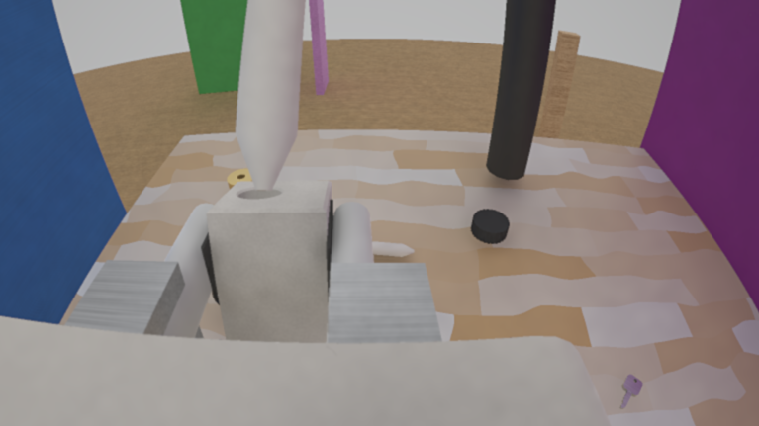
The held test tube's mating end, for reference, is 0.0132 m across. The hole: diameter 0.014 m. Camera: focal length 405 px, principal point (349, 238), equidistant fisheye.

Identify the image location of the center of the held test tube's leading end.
(263, 190)

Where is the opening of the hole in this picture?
(259, 192)

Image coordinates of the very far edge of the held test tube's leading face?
(263, 190)

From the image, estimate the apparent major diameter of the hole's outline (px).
44 px

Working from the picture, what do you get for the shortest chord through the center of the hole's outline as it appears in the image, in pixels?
11 px

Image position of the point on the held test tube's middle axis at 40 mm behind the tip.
(275, 16)

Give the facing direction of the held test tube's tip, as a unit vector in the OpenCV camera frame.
[-0.03, 1.00, 0.05]

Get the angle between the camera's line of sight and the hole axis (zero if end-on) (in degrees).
75 degrees

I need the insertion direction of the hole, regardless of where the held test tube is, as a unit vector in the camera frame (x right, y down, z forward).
[0.00, 0.93, 0.38]

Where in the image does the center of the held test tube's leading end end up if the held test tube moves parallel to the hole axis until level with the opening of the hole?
(267, 242)

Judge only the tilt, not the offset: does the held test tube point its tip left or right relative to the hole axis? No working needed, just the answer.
left

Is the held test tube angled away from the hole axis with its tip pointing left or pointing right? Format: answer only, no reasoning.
left

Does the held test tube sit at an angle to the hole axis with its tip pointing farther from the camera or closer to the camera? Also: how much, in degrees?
closer, 18 degrees

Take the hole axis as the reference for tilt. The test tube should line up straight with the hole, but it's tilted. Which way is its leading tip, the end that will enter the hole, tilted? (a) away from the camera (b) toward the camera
b

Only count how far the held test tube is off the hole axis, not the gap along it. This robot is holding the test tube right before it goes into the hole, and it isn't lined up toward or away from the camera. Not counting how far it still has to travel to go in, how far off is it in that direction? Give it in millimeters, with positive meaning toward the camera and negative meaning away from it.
+42.5 mm

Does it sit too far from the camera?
No.
